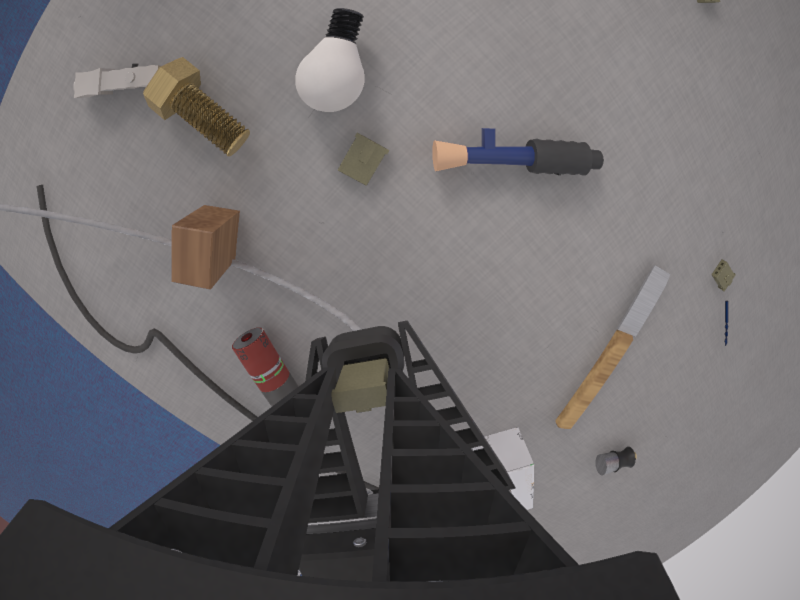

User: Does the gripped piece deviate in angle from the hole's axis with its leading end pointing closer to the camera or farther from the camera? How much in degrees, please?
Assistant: Closer, 8°
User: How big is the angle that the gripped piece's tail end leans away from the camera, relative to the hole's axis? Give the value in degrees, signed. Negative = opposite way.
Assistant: 8
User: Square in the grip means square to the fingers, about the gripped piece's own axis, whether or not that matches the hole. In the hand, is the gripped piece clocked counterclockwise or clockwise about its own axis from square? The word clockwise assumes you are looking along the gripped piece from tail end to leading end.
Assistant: Counterclockwise
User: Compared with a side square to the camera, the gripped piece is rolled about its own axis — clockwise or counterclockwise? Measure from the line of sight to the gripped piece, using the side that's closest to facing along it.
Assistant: Counterclockwise
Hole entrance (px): [367, 366]
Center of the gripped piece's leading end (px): [366, 370]
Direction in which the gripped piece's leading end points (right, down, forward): [0.03, -0.28, 0.96]
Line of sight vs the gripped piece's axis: 28°
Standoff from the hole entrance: 4.0 mm
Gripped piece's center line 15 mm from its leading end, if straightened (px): [363, 386]
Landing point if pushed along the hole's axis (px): [367, 366]
